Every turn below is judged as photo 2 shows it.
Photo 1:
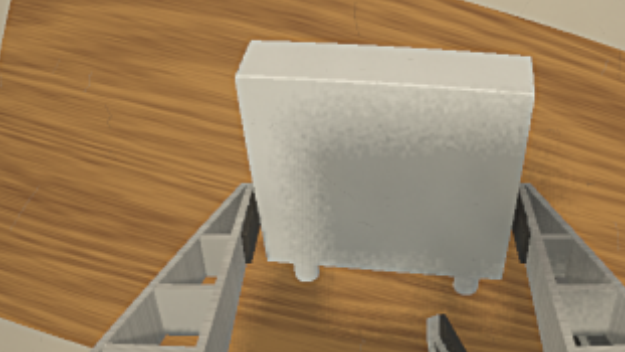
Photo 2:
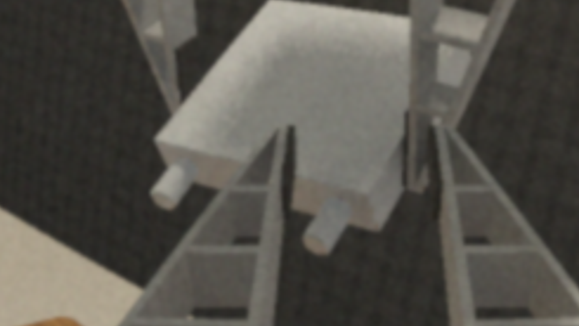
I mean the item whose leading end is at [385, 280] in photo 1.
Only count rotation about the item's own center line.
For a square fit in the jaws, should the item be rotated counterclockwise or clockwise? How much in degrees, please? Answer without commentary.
5.9 deg clockwise

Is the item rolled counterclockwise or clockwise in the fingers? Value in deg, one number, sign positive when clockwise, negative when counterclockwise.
-5.9
